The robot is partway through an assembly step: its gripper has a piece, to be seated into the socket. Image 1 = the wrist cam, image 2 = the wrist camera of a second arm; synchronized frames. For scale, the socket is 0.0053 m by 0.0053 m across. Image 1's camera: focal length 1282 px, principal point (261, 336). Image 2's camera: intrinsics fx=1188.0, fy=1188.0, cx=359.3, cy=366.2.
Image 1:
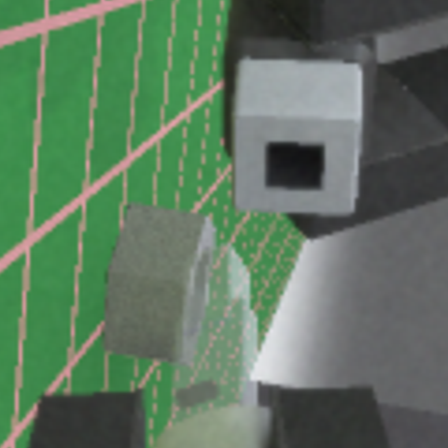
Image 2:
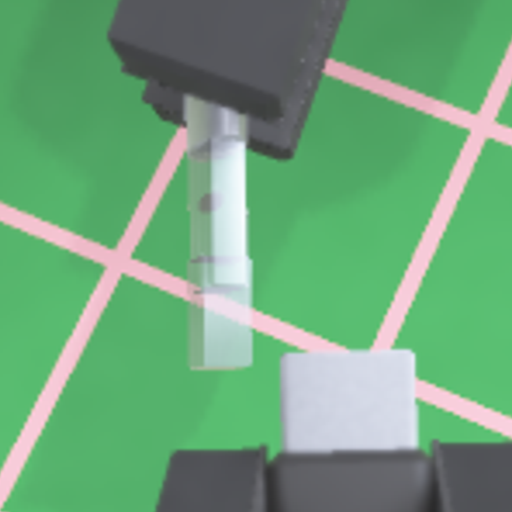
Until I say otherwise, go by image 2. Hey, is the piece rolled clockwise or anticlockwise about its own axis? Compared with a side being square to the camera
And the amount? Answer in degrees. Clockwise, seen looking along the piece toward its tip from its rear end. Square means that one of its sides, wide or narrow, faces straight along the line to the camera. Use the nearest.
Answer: Can't tell exactly from this view: somewhere between 3° clockwise and 30° anticlockwise. A closer look or another angle would help.
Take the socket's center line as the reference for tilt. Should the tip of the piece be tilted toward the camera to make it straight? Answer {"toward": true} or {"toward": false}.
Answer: {"toward": true}
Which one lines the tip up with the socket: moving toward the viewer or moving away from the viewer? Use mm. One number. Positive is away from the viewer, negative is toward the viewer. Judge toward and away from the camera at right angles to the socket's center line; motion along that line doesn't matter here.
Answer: -7.9
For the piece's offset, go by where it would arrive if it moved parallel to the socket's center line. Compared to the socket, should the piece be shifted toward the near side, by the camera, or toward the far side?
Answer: Toward the near side, 7.9 mm.
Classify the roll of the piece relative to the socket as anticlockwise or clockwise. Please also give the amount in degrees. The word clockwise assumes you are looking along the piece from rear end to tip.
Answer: Anticlockwise, 25°
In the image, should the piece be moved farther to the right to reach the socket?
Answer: Yes
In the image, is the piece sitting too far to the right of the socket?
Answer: No
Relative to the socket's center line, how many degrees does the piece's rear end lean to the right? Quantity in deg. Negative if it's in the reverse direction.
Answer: 0
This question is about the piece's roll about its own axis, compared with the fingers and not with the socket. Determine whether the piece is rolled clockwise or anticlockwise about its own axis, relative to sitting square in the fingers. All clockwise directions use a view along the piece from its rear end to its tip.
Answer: Anticlockwise
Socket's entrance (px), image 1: (294, 166)
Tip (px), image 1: (218, 265)
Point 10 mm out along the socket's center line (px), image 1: (291, 235)
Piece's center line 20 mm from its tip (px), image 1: (214, 413)
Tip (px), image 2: (220, 367)
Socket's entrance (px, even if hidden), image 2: (347, 358)
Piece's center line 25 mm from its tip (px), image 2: (215, 118)
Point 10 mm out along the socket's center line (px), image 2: (344, 252)
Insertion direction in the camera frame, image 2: [0.03, 0.99, -0.12]
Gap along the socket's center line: 0.3 mm
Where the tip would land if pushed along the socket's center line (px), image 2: (220, 370)
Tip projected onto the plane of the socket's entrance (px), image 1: (218, 263)
